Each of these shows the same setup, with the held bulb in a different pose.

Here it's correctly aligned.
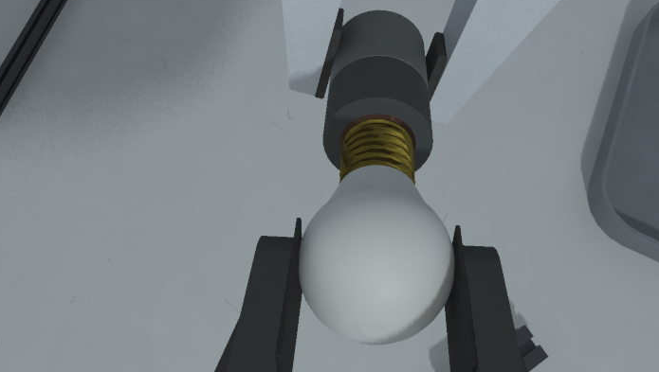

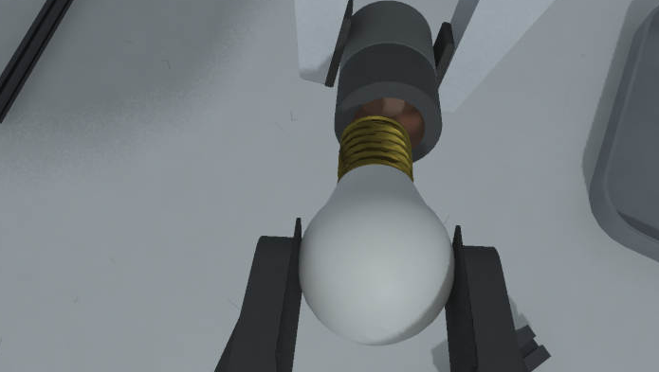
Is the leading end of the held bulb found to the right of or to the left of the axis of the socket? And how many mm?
2 mm left
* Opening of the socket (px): (387, 128)
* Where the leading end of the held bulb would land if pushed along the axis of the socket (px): (375, 127)
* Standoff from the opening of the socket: 4 mm

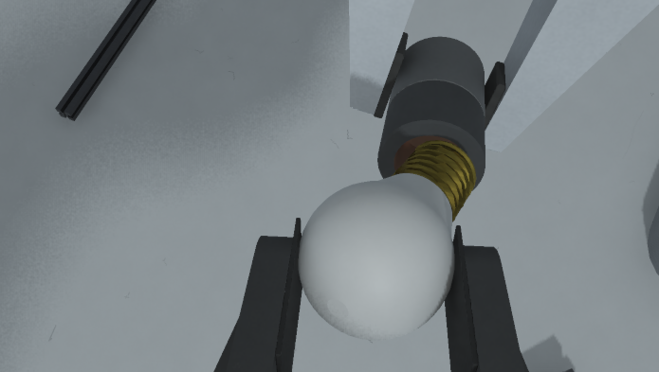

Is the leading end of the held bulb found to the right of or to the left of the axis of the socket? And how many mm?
2 mm right
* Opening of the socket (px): (430, 165)
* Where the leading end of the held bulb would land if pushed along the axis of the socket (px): (444, 161)
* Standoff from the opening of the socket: 2 mm

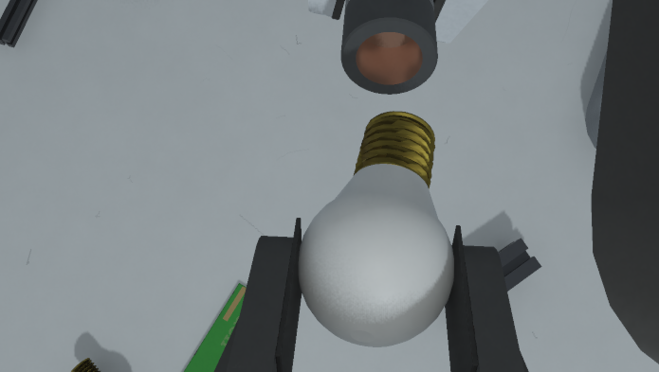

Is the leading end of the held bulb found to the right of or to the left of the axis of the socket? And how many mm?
2 mm right
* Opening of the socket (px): (389, 59)
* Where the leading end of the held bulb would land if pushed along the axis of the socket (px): (399, 53)
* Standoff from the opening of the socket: 22 mm

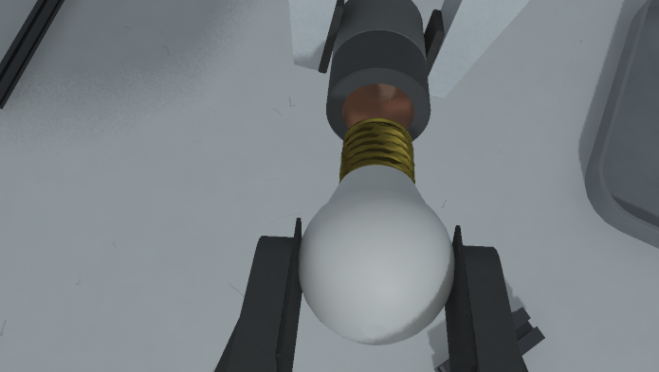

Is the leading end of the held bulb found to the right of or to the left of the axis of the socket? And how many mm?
0 mm
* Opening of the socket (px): (378, 113)
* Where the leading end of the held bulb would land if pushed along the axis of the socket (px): (378, 114)
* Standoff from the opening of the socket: 8 mm

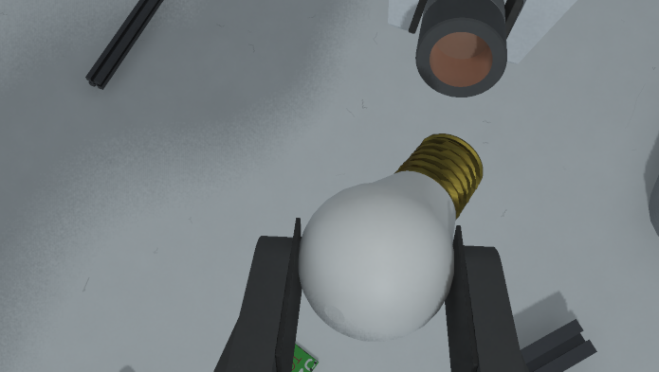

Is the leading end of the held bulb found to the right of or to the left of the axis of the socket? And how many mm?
1 mm left
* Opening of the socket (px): (460, 60)
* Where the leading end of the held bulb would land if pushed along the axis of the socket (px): (457, 66)
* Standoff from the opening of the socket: 32 mm

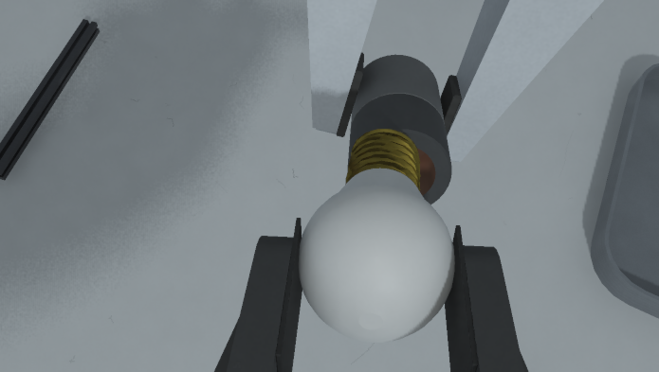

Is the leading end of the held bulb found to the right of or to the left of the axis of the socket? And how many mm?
2 mm left
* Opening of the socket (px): (399, 174)
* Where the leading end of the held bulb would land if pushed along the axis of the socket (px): (385, 150)
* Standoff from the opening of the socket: 2 mm
